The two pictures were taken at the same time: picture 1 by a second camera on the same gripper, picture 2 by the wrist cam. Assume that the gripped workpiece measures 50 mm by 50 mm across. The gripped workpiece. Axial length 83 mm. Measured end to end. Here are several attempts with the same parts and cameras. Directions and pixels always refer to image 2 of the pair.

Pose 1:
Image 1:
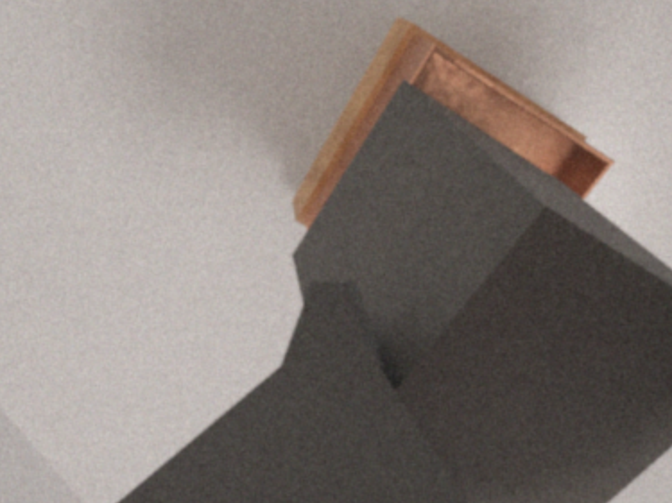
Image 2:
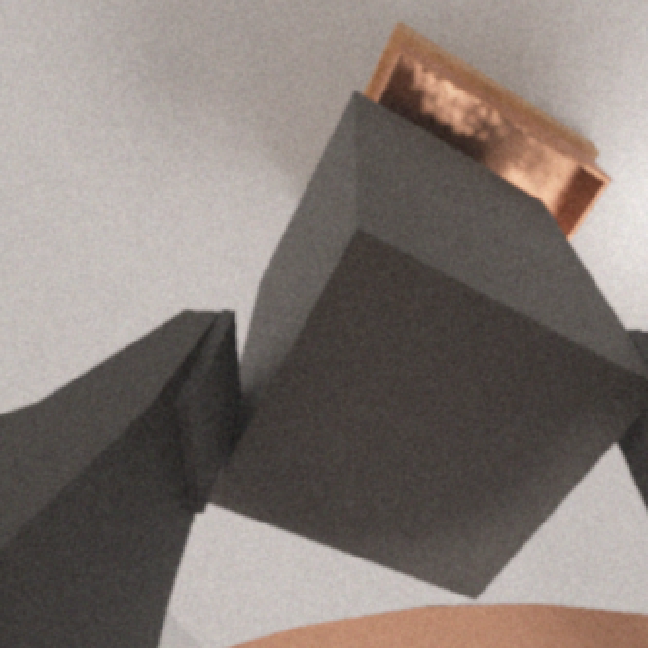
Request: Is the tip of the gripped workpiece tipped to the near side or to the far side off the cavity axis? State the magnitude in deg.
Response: near side, 3°
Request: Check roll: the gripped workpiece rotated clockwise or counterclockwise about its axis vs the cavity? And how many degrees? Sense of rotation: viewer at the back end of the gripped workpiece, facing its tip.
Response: clockwise, 1°
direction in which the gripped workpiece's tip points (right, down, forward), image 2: [-0.05, -0.57, 0.82]

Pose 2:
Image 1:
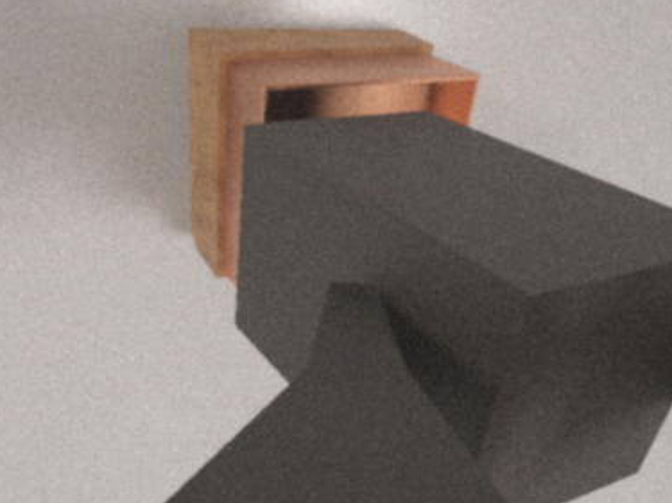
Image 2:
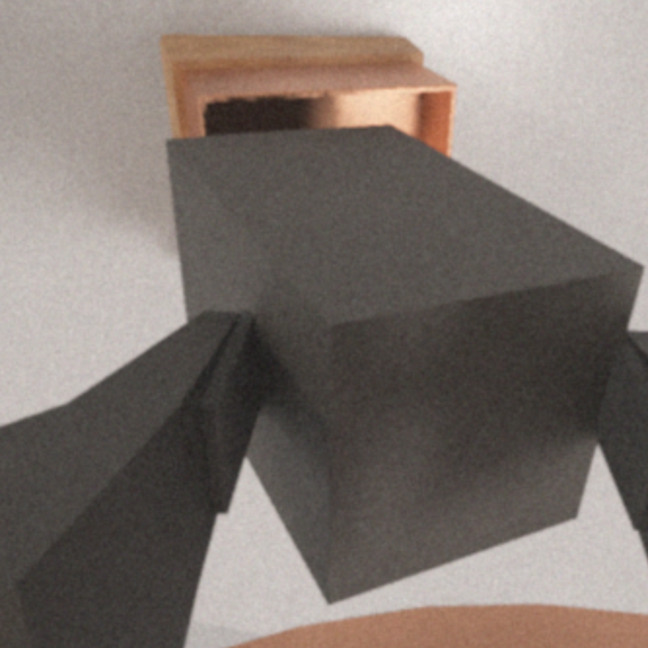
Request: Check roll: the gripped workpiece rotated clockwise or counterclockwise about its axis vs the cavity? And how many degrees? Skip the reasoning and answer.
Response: clockwise, 1°
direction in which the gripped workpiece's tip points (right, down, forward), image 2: [-0.46, -0.54, 0.71]

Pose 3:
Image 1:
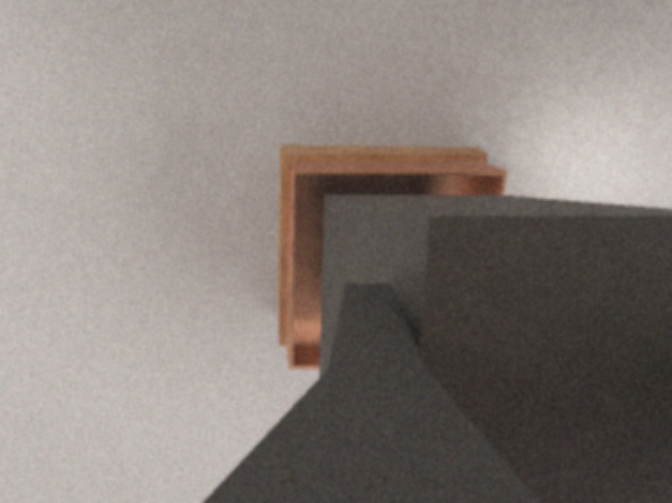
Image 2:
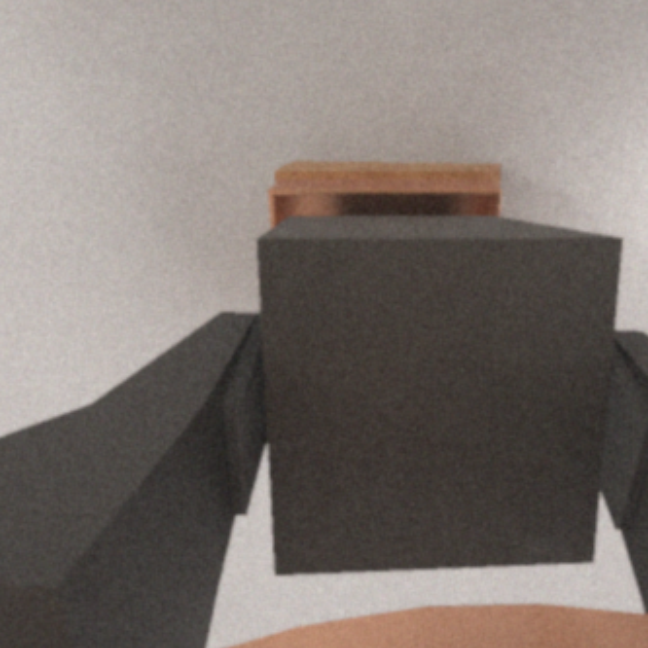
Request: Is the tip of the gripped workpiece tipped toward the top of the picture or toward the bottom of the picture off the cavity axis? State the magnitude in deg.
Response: down, 7°
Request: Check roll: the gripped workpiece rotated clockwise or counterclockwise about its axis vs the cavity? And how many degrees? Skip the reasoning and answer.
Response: 0°
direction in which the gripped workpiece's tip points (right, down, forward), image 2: [-0.09, -0.30, 0.95]
